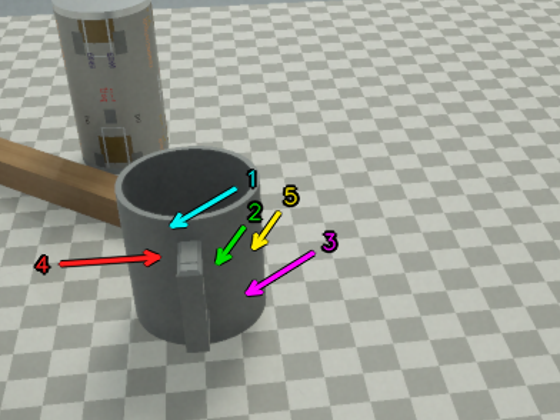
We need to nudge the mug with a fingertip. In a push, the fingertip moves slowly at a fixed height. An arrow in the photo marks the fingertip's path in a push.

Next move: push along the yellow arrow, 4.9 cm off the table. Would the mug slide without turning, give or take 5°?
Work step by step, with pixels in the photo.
The push goes from (278, 213) to (254, 247).
In the photo, it goes mostly down.
The center of mass is at (196, 259). Projected to the push's height, it's at (193, 240).
The push's line passes right of the center of mass.
Pushing down, right of the center of mass, turns it clockwise.
Answer: No.
